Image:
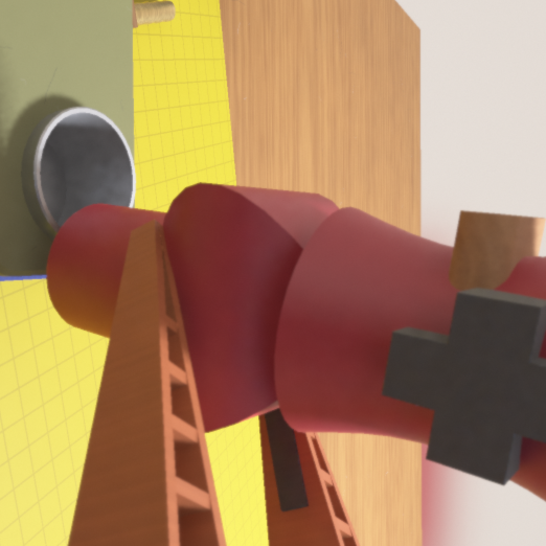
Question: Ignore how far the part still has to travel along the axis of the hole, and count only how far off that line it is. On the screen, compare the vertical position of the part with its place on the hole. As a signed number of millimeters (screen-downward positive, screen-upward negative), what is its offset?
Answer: +19.8 mm
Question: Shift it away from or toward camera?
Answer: Away
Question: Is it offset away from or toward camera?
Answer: Toward
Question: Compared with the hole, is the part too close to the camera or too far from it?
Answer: Too close
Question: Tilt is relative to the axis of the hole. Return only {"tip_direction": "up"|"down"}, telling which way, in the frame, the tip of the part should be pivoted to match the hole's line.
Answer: {"tip_direction": "down"}
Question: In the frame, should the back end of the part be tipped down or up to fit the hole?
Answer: up
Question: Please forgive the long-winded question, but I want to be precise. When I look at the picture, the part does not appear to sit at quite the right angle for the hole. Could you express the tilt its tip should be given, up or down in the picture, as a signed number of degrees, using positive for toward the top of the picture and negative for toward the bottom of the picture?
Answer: -10°
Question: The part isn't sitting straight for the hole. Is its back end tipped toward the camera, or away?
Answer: Away
